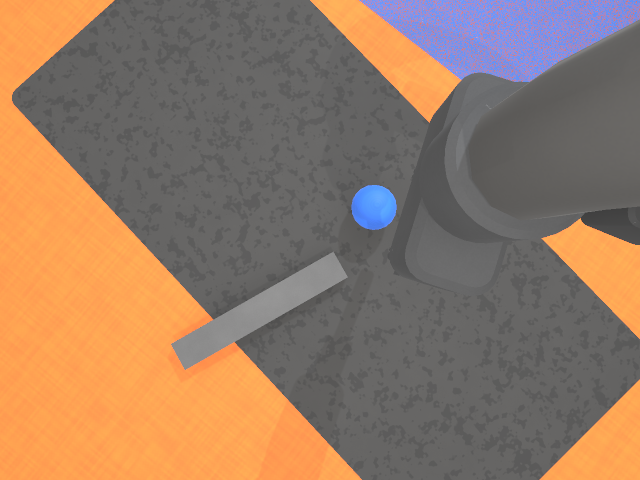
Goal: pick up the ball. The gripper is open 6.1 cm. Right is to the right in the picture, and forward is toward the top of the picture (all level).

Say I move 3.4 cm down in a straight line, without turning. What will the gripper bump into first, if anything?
Nothing
